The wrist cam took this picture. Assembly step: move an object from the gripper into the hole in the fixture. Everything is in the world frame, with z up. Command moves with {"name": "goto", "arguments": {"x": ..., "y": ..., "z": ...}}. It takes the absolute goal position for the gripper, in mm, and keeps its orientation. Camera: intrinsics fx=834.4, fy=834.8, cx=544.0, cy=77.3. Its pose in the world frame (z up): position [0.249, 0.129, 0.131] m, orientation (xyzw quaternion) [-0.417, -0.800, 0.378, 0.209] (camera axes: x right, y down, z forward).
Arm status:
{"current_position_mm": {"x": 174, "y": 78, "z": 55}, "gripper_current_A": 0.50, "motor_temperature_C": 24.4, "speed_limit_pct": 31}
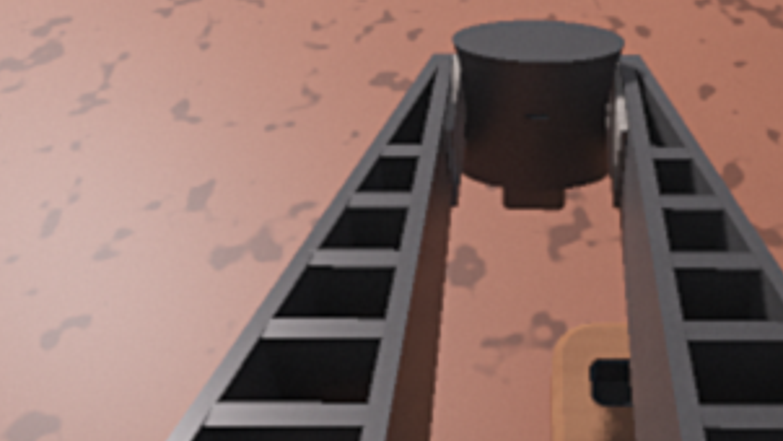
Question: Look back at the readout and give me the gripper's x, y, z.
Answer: {"x": 174, "y": 78, "z": 55}
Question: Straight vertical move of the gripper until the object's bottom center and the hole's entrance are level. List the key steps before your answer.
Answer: Now at {"x": 174, "y": 78, "z": 55}
Move by {"x": 0, "y": 0, "z": -23}
x: 174 + 0 = 174
y: 78 + 0 = 78
z: 55 - 23 = 32
Final answer: {"name": "goto", "arguments": {"x": 174, "y": 78, "z": 32}}
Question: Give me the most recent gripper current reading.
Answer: 0.50 A
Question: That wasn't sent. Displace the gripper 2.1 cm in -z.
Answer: {"name": "goto", "arguments": {"x": 174, "y": 78, "z": 34}}
